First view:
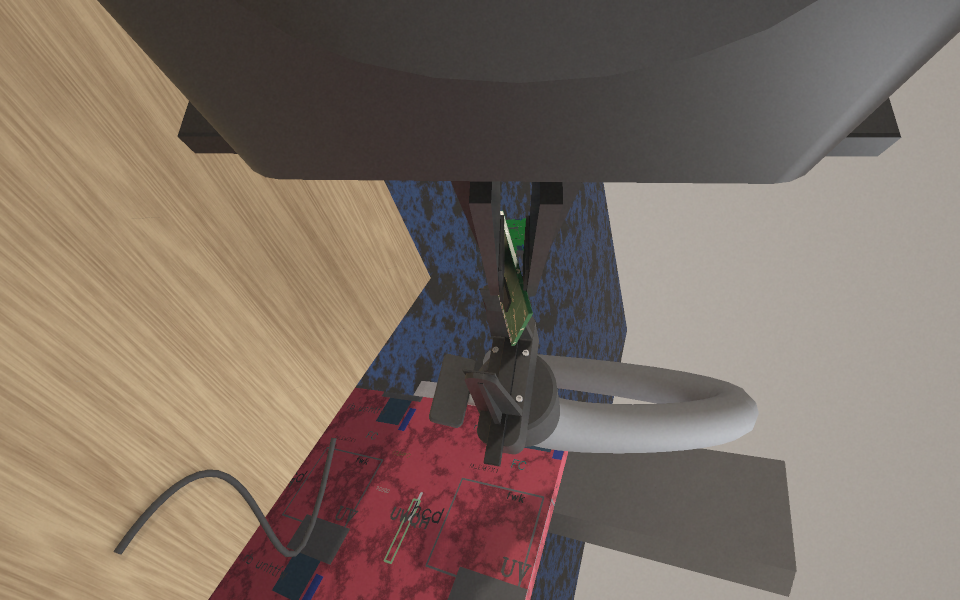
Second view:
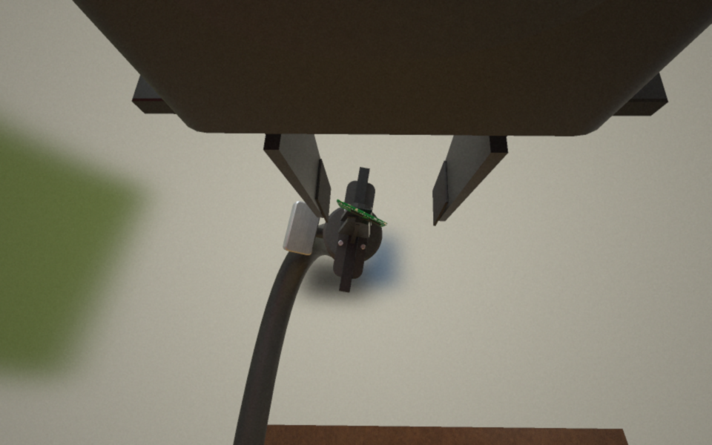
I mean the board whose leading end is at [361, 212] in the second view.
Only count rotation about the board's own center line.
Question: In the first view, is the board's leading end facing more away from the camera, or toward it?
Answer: away
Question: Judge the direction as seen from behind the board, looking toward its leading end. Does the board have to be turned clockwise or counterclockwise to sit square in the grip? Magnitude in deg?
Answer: 16° clockwise
